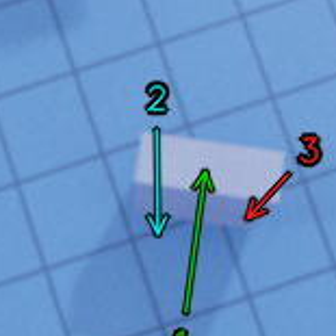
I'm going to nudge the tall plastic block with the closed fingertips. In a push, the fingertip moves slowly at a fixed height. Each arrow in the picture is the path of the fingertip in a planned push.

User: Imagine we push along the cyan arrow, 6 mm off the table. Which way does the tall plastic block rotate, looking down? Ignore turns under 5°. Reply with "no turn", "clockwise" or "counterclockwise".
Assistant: counterclockwise
